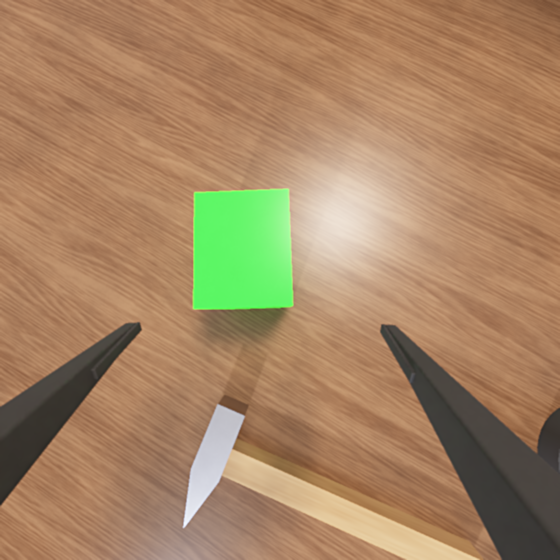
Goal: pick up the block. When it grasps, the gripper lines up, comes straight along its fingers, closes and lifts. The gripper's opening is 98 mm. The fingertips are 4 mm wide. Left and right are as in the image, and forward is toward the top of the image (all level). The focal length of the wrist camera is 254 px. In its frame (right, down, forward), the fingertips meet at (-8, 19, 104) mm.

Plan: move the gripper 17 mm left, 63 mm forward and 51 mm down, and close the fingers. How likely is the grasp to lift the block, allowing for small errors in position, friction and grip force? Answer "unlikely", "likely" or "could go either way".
could go either way

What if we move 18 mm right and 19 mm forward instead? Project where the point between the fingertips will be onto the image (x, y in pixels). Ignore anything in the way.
(303, 280)

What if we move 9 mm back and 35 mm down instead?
(265, 338)

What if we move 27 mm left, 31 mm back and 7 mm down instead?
(196, 400)

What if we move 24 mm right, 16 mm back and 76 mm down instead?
(304, 342)

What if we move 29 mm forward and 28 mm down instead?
(264, 268)

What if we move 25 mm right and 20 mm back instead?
(323, 377)

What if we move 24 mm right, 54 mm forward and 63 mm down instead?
(304, 239)

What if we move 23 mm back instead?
(259, 384)
